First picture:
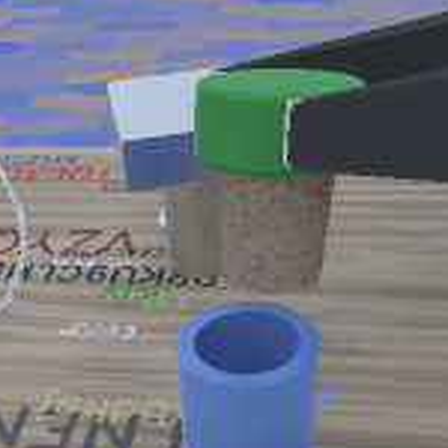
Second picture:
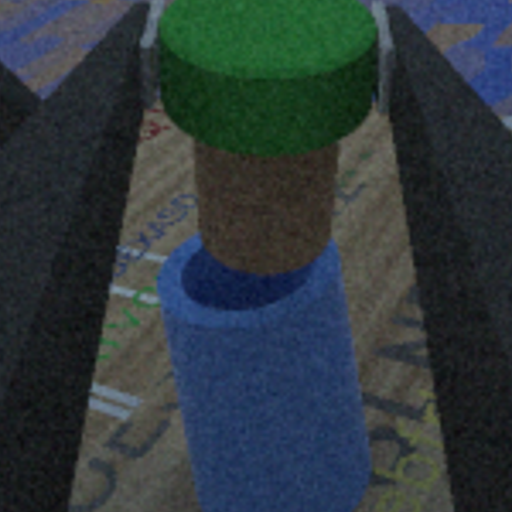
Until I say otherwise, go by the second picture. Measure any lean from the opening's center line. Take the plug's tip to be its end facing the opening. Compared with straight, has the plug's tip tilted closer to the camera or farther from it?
Farther from the camera.
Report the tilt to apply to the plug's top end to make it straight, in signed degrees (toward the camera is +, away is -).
-8°
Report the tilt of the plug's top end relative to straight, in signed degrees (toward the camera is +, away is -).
+8°
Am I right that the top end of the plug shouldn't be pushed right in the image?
Yes
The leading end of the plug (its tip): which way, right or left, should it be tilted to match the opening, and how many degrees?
Right, 9°
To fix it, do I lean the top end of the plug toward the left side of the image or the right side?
Left side
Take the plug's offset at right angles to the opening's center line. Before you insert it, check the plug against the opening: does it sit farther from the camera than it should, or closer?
Closer
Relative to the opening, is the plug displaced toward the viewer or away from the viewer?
Toward the viewer
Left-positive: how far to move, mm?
3.9 mm
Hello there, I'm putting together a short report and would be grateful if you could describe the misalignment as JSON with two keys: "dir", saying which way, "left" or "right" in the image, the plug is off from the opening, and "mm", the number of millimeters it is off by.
{"dir": "right", "mm": 3.9}
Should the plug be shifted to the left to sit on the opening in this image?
Yes
